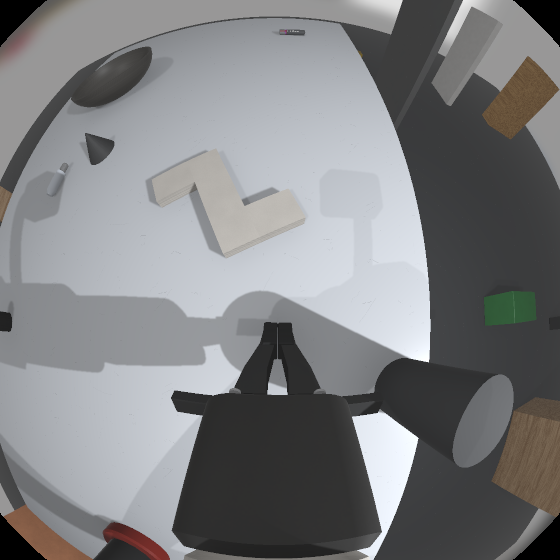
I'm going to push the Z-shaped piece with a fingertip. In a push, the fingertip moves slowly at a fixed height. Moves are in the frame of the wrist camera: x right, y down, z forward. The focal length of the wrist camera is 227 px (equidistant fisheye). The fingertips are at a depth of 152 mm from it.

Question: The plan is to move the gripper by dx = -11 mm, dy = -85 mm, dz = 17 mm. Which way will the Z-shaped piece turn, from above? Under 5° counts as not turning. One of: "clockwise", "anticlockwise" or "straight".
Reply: anticlockwise
